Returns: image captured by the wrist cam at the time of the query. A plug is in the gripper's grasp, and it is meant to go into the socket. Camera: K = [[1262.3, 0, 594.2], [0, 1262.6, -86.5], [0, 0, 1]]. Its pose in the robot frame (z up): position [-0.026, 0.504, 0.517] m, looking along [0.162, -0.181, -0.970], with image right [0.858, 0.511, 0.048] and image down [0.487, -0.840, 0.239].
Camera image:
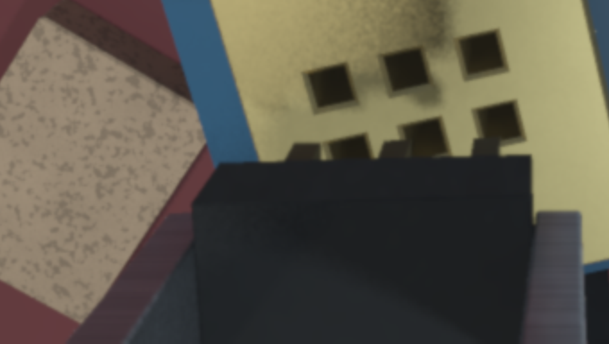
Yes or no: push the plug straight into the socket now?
No. Tilt the plug's tail end 3° away from the camera, pivoting on its leading end. Twist it 11° counterclockwise, as seen from its tail end. Shift the plug 1.2 mm toward the camera. Then slide it straight in.
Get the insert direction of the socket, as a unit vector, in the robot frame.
[0.00, 0.00, -1.00]
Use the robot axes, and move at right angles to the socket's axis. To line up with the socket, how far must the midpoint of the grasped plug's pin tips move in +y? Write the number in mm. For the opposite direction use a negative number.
1.0
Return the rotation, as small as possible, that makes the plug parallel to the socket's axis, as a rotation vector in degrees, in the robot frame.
[3, 3, 0]
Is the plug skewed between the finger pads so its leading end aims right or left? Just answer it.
left
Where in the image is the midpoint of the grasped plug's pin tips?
[399, 194]
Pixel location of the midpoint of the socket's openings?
[415, 107]
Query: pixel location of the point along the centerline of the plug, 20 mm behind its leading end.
[380, 260]
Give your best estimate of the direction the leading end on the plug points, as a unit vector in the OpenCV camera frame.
[-0.03, -0.17, 0.98]
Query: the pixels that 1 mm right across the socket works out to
6.4
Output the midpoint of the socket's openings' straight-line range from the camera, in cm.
20.2 cm
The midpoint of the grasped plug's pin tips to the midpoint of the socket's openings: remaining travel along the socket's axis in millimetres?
27.6 mm
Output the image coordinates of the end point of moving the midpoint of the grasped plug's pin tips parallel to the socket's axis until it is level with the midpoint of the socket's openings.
[417, 114]
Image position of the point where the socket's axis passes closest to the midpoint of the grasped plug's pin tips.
[397, 186]
